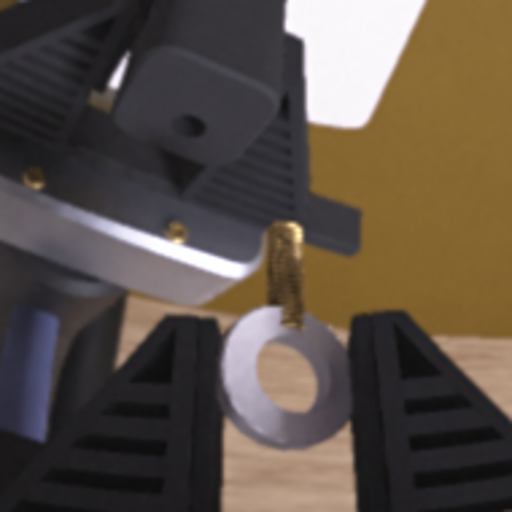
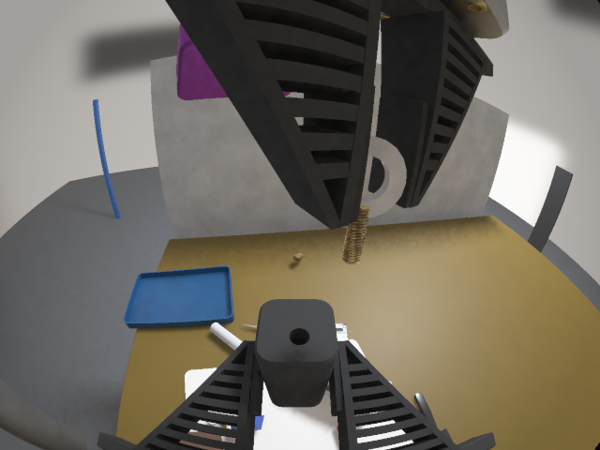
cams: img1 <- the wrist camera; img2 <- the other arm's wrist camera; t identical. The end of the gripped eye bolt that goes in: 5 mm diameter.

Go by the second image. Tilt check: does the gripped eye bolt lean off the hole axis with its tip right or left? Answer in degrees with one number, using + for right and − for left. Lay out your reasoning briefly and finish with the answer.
Tip at (350, 259)
30 mm back along its center line: (370, 139)
If it were straight, that would be at (366, 140)
The difference has a component of 5.5 px right
At about 4.83 px/mm, that's 5.5 / 4.83 = 1.1 mm
Its back end leans asin(1.1 / 30) = 2° that way, so its tip points left
Final answer: -2
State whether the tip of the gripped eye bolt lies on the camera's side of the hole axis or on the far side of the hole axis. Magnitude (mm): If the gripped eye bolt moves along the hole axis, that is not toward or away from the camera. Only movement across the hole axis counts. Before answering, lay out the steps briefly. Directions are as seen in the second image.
The second image: tip at (350, 259), hole at (299, 336)
The first image: tip at (284, 230), hole at (188, 126)
Let g be the gap along the axis, d the offset away from the second image's camera, and s the offset to the right in the second image
s ≈ 11.0 mm
In the second image it looks 19.3 mm out along the axis: 0.52 g + 0.84 d - 0.13 s = 19.3
In the first image it looks 11.8 mm out along the axis: 0.78 g - 0.56 d + 0.29 s = 11.8
Solving: g = 19.9 mm, d = 12.4 mm
Final answer: far side, 12.4 mm
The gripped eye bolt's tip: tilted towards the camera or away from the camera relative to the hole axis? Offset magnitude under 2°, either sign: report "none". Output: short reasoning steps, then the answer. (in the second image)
If it were straight, the gripped eye bolt would be seen about 51° from end-on
It's seen about 55° from end-on
Its back end leans 55 - 51 = 4° away from the camera, so its tip points towards the camera
Final answer: towards
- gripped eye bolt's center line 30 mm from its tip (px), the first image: (288, 441)
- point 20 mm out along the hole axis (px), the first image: (168, 231)
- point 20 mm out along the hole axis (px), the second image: (300, 289)
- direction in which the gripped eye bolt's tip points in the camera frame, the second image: [-0.05, 0.89, 0.46]
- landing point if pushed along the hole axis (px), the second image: (341, 307)
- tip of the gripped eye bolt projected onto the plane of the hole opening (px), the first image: (290, 121)
